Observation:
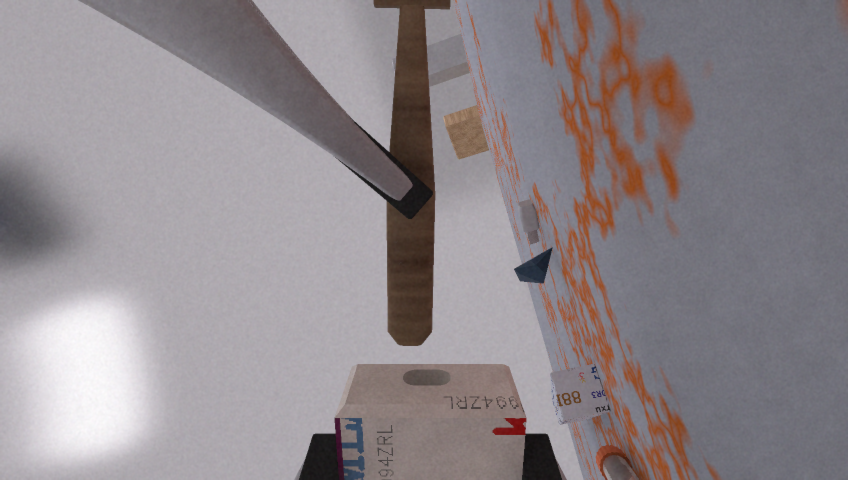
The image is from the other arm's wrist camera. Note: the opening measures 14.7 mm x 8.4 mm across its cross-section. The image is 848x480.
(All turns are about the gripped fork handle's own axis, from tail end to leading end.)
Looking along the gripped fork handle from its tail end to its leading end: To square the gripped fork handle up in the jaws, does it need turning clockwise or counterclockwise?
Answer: counterclockwise
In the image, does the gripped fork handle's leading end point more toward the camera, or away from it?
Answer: away
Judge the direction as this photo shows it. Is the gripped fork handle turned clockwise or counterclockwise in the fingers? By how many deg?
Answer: clockwise, 9 degrees
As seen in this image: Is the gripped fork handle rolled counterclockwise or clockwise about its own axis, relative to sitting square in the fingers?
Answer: clockwise
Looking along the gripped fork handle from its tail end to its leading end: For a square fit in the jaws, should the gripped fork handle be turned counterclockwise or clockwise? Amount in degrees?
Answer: counterclockwise, 9 degrees
